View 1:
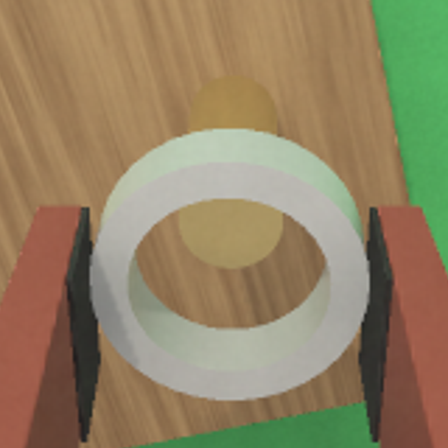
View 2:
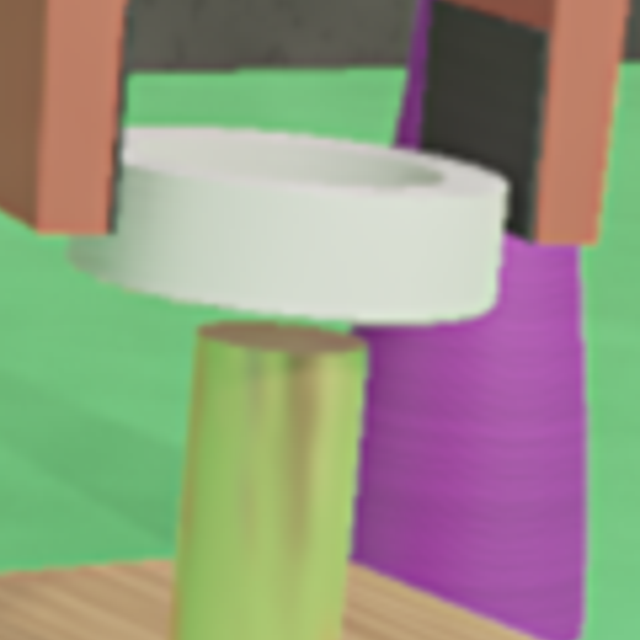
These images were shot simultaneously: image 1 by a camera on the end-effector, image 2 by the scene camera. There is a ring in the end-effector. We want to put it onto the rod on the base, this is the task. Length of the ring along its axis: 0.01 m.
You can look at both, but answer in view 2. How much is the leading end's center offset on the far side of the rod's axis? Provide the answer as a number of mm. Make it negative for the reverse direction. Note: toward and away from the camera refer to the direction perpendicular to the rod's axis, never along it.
1.4
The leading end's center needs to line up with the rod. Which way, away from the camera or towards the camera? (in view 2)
Towards
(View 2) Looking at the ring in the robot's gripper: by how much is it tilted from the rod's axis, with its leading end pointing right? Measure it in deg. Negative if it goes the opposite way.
-1
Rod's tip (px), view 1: (231, 223)
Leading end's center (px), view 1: (230, 249)
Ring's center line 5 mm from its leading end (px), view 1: (229, 269)
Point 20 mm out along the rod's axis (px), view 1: (229, 305)
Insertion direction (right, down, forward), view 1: [0.01, -0.54, 0.84]
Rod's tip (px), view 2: (280, 336)
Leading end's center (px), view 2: (278, 280)
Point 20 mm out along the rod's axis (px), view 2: (303, 87)
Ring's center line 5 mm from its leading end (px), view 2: (285, 218)
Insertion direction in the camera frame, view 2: [-0.09, 1.00, 0.04]
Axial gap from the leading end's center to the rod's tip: 4.3 mm
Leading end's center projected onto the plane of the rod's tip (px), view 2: (273, 333)
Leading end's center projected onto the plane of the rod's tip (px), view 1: (231, 233)
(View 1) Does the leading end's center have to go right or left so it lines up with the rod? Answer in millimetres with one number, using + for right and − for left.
-0.1
